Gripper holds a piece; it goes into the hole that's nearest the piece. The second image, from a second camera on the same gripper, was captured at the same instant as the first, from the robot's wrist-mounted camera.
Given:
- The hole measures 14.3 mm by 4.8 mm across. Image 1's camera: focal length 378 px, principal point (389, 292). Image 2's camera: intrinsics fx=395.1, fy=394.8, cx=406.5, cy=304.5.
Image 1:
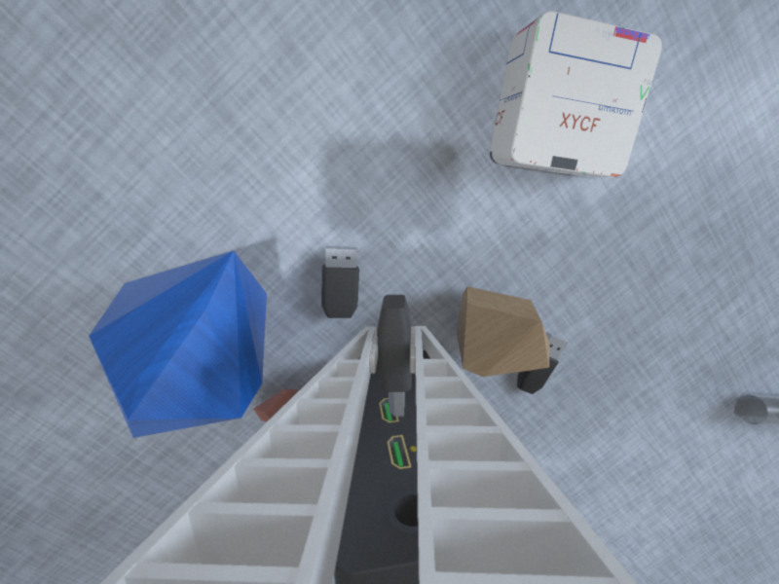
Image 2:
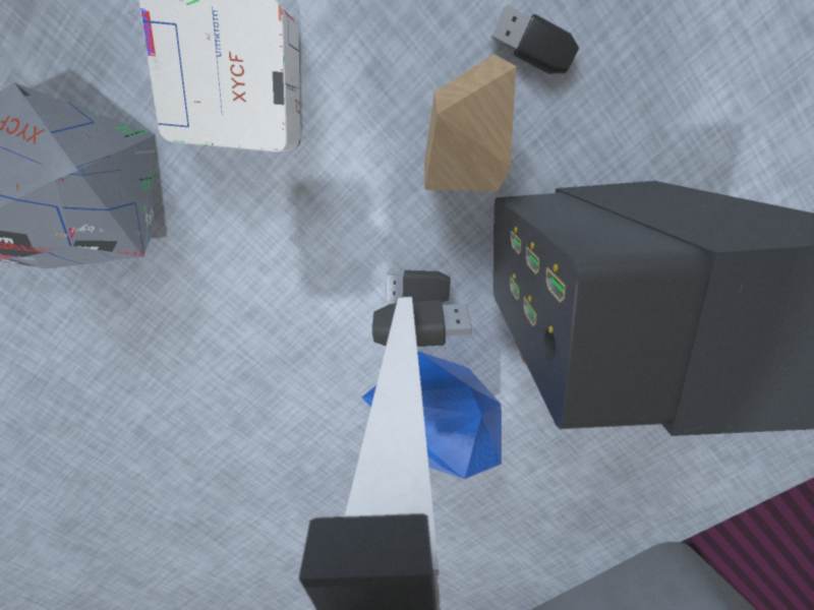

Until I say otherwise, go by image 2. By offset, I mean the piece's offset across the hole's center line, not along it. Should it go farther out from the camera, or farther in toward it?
Farther out from the camera, 2.7 mm.

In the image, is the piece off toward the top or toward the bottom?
Bottom

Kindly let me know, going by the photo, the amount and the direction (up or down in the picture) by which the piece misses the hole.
Down, 1.5 mm
